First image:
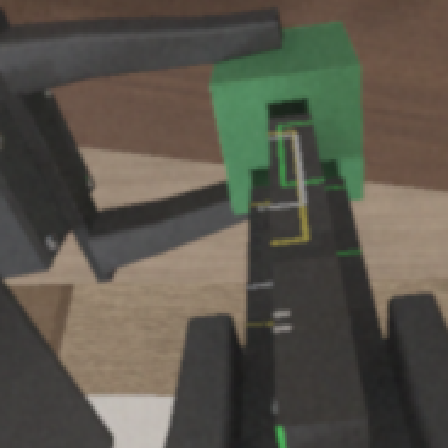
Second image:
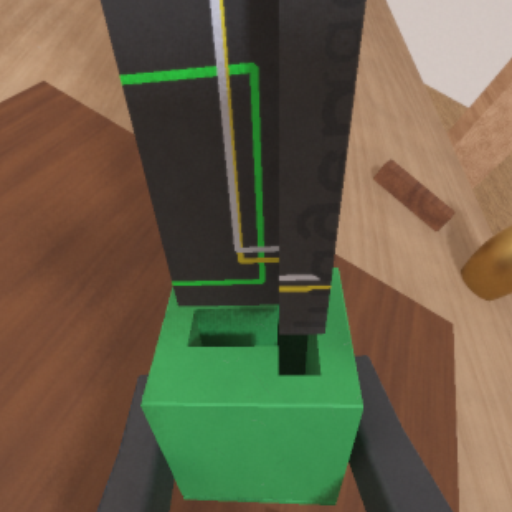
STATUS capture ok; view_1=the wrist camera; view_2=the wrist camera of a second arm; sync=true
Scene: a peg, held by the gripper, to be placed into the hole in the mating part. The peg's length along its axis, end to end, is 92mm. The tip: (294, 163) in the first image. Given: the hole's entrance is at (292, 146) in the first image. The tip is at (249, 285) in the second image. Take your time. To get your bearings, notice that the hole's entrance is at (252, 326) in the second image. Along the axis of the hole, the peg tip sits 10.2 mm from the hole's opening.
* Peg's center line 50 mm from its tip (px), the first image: (307, 283)
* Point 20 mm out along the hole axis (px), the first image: (296, 181)
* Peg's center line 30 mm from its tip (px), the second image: (236, 97)
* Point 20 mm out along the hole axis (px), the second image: (246, 239)
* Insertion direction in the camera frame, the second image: [0.09, 0.67, 0.74]
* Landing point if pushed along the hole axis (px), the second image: (252, 326)
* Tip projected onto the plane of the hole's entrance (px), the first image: (292, 146)
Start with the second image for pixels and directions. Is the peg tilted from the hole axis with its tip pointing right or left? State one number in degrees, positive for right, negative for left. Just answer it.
0
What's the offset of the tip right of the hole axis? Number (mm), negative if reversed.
0.0
